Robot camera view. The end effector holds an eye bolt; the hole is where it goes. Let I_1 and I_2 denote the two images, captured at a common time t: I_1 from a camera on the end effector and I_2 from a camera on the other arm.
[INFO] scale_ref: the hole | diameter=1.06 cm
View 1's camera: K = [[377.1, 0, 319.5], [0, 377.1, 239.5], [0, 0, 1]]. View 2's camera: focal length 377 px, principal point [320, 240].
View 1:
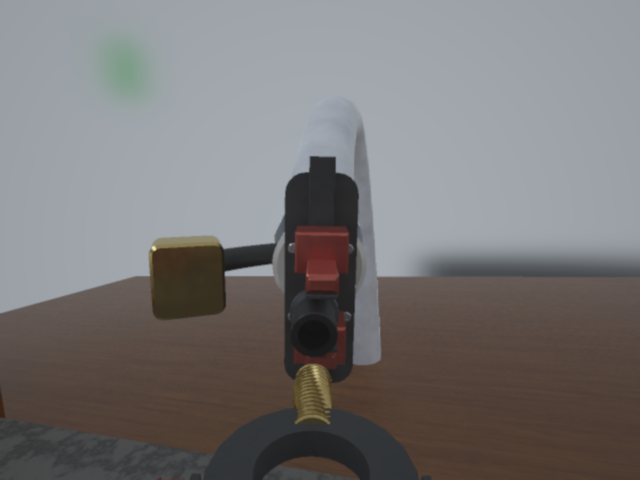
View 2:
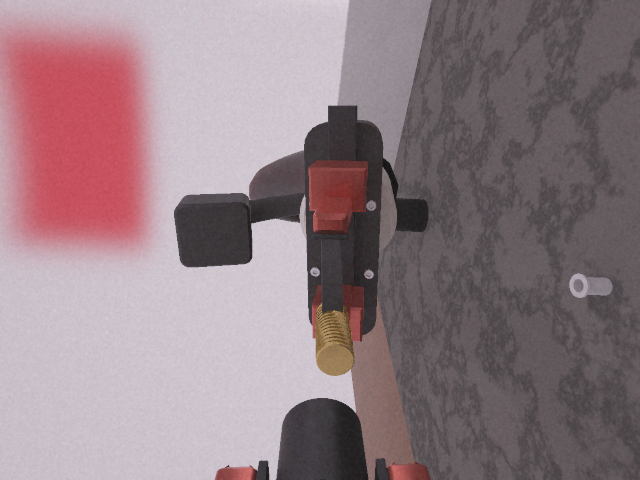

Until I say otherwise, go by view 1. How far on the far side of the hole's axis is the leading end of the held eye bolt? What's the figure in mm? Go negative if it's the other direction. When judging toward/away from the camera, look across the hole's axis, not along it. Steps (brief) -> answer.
View 1: tip at [313, 379], hole at [314, 335]
View 2: tip at [335, 360], hole at [321, 428]
Let g be the gap along the axis, d the offset away from view 1's camera, and s the offset to the right in view 1
s ≈ -0.1 mm
In view 1 it looks 11.7 mm out along the axis: 0.4 g + 0.92 d = 11.7
In view 2 it looks 14.9 mm out along the axis: 0.72 g - 0.7 s = 14.9
Solving: g = 20.6 mm, d = 3.8 mm
Final answer: 3.8

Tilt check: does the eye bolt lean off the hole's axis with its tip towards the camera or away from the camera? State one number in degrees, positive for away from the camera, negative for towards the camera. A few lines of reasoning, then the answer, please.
Tip at [313, 379]
30 mm back along its center line: [311, 462]
If it were straight, that would be at [311, 462]
The difference has a component of 0.2 px away from the camera
At about 4.59 px/mm, that's 0.2 / 4.59 = 0.0 mm
Its rear end leans asin(0.0 / 30) = 0° that way
Final answer: 0
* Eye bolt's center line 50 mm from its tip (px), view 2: [329, 275]
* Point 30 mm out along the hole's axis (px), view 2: [320, 339]
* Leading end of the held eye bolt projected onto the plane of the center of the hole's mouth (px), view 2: [340, 427]
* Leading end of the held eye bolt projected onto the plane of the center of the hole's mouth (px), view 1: [313, 346]
